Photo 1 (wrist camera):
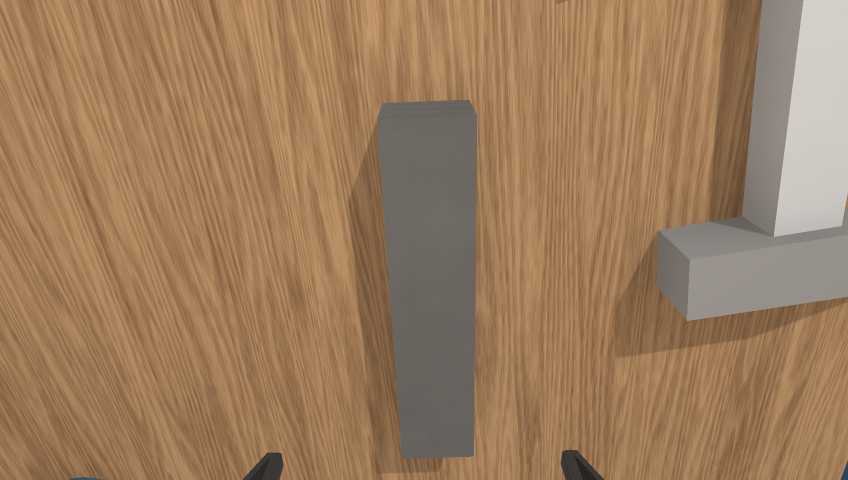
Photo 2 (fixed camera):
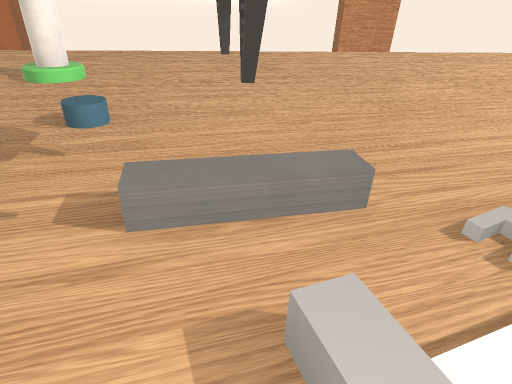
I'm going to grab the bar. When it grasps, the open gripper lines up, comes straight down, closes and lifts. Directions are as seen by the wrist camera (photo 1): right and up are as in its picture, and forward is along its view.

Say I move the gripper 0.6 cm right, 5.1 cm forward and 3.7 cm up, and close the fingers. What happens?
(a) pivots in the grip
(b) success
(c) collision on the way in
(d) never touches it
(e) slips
b
